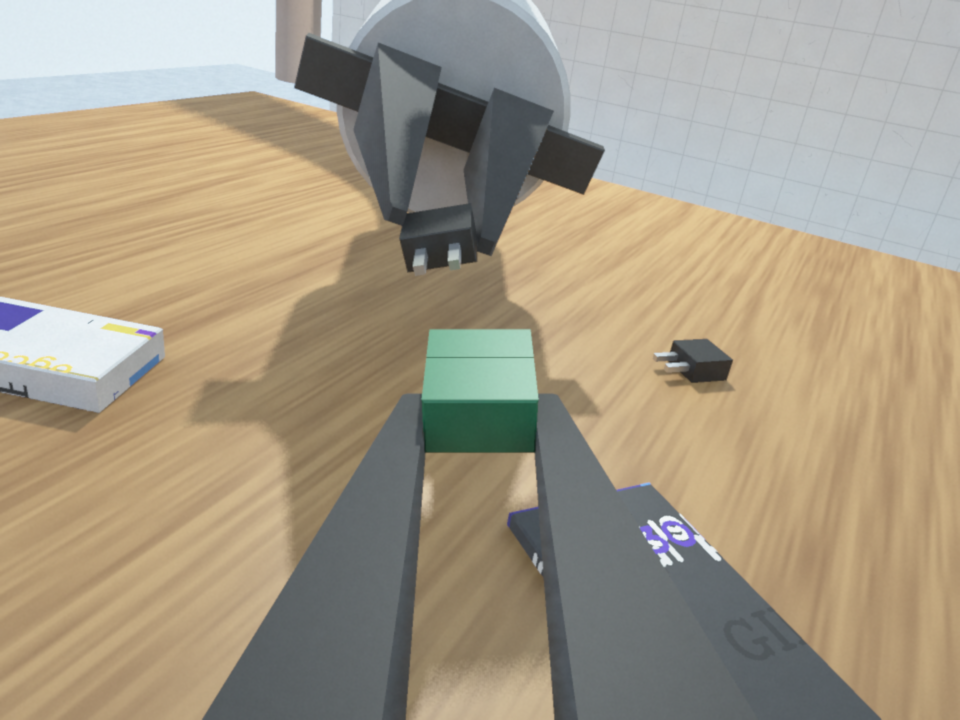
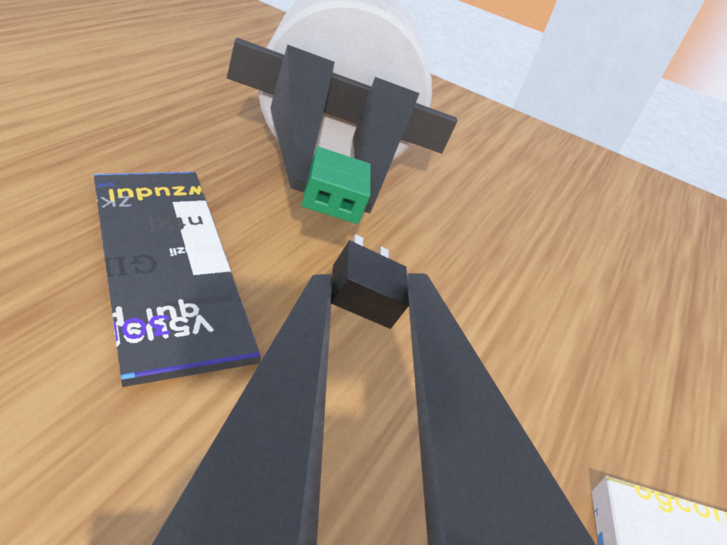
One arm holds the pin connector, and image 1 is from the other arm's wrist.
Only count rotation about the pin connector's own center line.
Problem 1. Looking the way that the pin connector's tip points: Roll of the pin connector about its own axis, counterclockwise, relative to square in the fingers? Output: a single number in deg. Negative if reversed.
-30
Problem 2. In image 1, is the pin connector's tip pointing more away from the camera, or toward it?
toward
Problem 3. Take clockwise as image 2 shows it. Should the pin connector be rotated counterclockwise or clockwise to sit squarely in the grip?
counterclockwise
